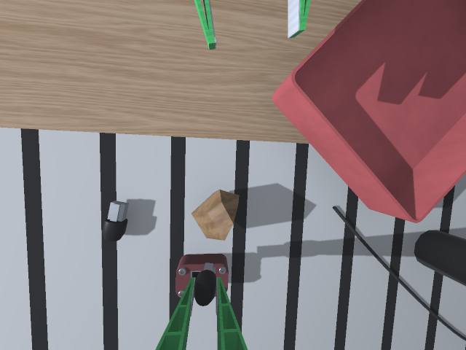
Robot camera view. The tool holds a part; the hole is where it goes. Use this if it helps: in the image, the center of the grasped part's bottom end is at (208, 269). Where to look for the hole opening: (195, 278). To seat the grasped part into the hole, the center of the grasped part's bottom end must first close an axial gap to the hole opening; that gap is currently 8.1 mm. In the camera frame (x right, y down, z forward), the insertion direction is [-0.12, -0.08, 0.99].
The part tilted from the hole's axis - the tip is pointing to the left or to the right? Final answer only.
Right
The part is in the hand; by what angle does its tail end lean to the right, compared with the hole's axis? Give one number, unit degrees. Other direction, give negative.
-5.2
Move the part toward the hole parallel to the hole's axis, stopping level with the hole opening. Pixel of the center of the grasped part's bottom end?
(209, 264)
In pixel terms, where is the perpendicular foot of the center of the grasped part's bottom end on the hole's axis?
(194, 284)
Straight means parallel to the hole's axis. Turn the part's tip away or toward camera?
toward
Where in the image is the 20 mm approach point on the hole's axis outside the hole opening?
(193, 295)
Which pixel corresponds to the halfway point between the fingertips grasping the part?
(205, 284)
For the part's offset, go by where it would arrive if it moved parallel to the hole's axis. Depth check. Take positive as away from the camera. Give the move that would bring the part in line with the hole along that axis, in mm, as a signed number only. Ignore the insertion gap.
+13.4
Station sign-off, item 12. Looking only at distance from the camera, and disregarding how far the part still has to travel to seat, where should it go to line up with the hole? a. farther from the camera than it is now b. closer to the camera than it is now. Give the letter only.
a
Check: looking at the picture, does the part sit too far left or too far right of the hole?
Too far right
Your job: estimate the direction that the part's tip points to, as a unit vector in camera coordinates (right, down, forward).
[-0.03, 0.00, 1.00]
